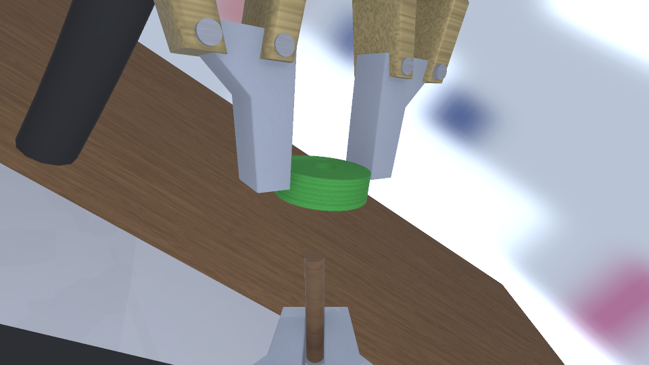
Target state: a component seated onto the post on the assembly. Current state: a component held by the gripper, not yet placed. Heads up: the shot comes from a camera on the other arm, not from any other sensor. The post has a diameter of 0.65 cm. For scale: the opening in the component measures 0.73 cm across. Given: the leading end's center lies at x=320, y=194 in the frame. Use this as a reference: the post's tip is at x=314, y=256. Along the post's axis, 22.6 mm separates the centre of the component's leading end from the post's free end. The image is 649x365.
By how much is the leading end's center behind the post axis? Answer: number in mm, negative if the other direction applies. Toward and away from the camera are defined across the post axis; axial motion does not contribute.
-3.8

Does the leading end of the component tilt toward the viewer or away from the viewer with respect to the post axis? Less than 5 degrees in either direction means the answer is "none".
none

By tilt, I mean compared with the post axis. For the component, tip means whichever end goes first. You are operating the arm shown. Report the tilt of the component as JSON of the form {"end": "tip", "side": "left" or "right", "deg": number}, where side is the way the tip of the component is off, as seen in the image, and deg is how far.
{"end": "tip", "side": "left", "deg": 6.8}

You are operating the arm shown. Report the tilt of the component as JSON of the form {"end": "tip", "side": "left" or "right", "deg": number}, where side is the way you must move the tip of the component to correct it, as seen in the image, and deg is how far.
{"end": "tip", "side": "right", "deg": 6.8}
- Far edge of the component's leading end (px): x=320, y=181
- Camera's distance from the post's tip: 10.4 cm
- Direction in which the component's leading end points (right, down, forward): [-0.12, 0.95, 0.27]
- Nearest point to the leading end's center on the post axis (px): x=313, y=190
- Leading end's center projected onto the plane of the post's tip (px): x=320, y=262
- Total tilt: 6.9 degrees
